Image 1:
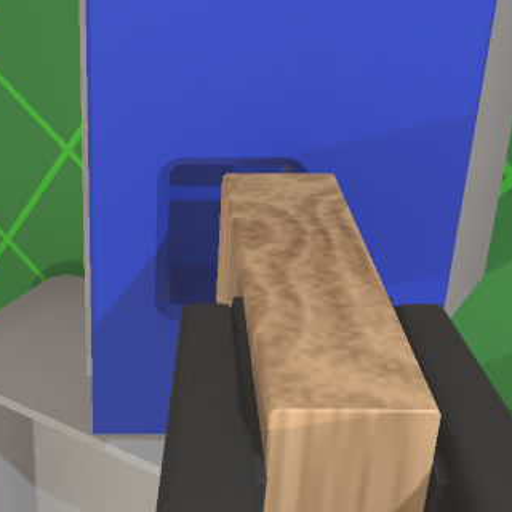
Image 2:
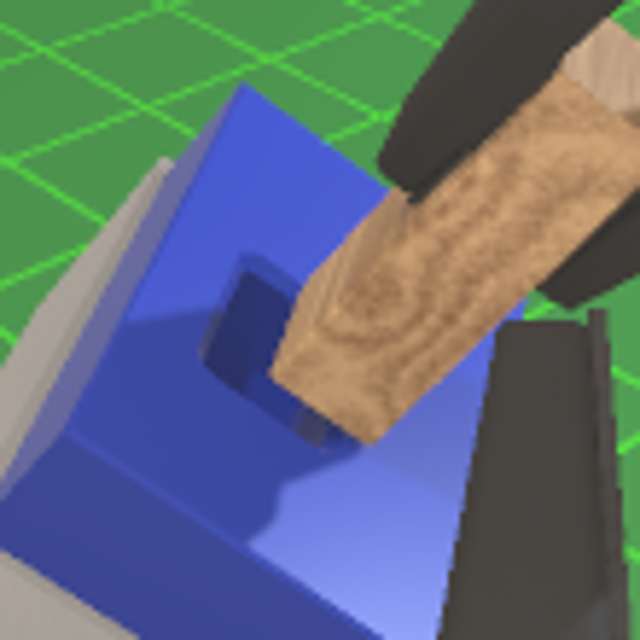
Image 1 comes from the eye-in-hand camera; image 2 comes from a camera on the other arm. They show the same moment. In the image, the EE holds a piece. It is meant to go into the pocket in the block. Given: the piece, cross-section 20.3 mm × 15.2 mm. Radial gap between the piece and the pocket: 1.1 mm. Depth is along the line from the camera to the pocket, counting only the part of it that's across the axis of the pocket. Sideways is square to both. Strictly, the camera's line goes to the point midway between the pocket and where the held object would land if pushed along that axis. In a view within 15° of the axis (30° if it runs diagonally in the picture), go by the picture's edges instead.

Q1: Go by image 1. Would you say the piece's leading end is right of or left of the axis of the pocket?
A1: Right
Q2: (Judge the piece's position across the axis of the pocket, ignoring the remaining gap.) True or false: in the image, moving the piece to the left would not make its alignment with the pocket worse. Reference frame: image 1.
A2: True
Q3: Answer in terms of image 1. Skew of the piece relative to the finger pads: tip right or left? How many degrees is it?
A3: 0.0°
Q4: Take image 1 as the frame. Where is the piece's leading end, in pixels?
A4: (273, 240)
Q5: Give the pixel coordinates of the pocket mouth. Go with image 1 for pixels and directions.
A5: (229, 242)
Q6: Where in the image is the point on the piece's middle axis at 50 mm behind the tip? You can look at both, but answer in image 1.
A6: (338, 477)
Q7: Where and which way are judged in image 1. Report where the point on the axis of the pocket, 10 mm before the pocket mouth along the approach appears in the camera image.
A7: (236, 277)
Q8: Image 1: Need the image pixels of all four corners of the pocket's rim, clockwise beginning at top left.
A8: (169, 169), (297, 169), (285, 311), (166, 311)
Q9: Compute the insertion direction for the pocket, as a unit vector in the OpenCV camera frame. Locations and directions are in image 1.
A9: [0.01, -0.47, 0.88]
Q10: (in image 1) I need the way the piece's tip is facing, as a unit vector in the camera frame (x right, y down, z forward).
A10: [0.01, -0.47, 0.88]
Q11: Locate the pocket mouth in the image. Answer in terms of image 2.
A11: (288, 348)
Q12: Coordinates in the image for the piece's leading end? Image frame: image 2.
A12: (336, 364)
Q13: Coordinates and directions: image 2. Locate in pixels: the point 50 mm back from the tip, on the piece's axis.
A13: (603, 90)
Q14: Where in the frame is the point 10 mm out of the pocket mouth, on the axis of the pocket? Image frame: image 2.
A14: (337, 297)
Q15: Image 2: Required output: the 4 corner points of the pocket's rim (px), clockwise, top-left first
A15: (251, 257), (361, 336), (328, 444), (207, 360)
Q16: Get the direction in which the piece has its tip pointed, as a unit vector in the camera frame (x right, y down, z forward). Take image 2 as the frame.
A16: [-0.62, 0.63, 0.48]
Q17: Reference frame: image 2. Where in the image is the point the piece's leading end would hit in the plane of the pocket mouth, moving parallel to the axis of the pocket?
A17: (329, 370)
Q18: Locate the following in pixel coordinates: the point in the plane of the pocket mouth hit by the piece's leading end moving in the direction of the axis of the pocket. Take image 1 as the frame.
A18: (272, 235)
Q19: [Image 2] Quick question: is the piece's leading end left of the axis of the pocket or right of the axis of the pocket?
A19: Right
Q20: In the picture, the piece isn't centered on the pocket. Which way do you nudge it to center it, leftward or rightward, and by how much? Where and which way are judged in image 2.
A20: Leftward, 5 mm
